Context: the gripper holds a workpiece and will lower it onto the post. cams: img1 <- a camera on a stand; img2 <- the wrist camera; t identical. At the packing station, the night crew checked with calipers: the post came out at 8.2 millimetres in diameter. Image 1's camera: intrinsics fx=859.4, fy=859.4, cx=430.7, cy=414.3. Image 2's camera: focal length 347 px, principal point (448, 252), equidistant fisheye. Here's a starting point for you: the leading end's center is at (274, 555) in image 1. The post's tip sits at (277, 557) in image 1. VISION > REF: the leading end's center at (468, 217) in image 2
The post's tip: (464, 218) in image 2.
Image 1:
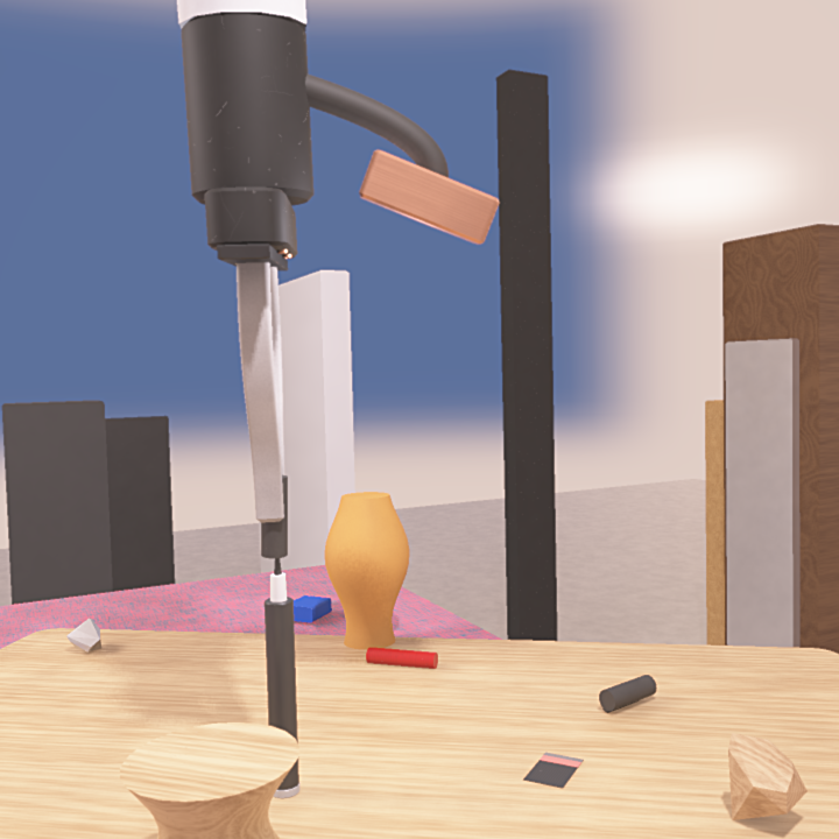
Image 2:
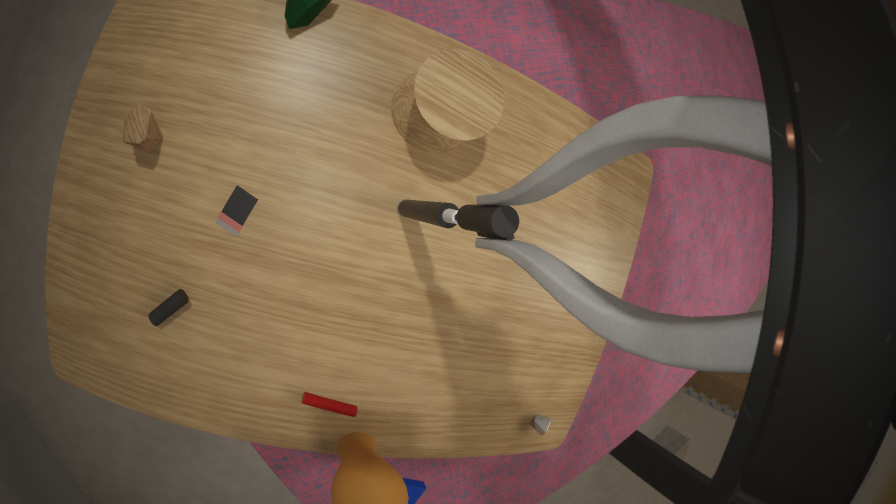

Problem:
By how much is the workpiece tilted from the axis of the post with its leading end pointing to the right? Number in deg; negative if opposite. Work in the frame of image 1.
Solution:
-2
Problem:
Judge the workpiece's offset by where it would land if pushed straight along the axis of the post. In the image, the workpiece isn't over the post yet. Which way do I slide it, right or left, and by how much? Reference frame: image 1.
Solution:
Right, 1.4 mm
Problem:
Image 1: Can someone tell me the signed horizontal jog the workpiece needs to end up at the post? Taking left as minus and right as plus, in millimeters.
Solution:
+1.4 mm
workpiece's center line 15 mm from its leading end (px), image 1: (274, 526)
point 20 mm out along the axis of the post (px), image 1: (276, 518)
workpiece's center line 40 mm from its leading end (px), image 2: (505, 221)
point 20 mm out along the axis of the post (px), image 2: (482, 221)
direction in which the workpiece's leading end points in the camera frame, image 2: [-0.33, -0.13, 0.93]
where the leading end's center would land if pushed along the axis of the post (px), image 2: (467, 217)
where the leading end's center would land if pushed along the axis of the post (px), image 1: (274, 557)
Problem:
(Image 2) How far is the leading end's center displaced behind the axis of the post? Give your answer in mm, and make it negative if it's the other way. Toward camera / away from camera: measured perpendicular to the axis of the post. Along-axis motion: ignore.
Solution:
1.3
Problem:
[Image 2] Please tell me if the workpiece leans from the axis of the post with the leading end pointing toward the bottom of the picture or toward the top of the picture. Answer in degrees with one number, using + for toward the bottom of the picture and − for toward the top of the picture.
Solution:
1
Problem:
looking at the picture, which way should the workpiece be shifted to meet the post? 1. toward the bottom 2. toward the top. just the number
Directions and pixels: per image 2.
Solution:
1
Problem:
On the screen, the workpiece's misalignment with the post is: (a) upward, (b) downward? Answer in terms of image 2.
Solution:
(a) upward
